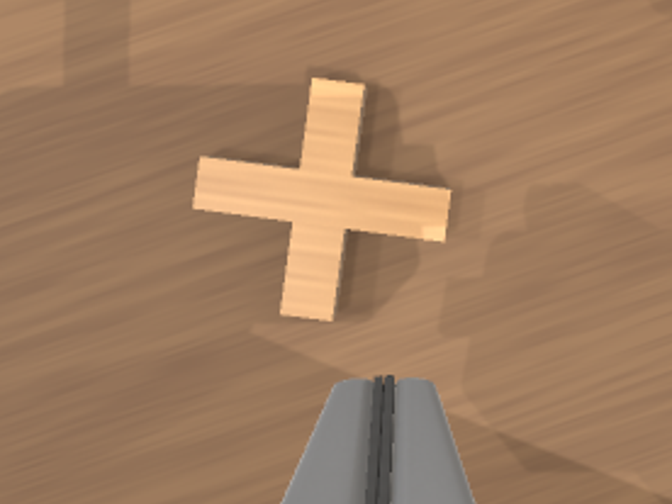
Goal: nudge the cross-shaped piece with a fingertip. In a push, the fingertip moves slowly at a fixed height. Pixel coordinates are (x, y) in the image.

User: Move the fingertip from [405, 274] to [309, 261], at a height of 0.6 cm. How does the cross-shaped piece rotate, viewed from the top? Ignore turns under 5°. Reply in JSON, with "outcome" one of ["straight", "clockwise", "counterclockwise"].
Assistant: {"outcome": "clockwise"}
